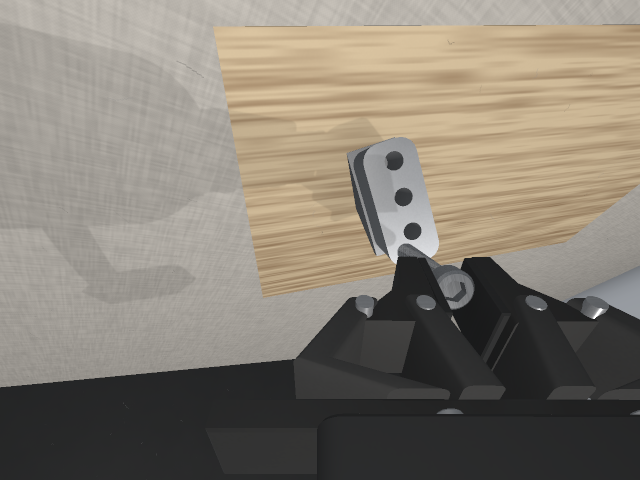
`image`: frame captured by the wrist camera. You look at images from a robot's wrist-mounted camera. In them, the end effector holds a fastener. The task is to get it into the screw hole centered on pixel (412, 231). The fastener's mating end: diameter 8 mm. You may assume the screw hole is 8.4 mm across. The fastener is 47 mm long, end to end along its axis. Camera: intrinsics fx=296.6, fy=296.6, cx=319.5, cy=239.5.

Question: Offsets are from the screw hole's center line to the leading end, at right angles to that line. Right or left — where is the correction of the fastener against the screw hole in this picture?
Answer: Right
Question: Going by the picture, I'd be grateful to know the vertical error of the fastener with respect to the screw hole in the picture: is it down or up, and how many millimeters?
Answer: Down, 7.7 mm
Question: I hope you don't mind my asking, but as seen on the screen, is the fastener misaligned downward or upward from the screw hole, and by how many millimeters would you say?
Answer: Downward, 7.7 mm
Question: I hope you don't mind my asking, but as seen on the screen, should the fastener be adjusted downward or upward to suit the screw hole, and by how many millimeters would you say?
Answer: Upward, 7.7 mm
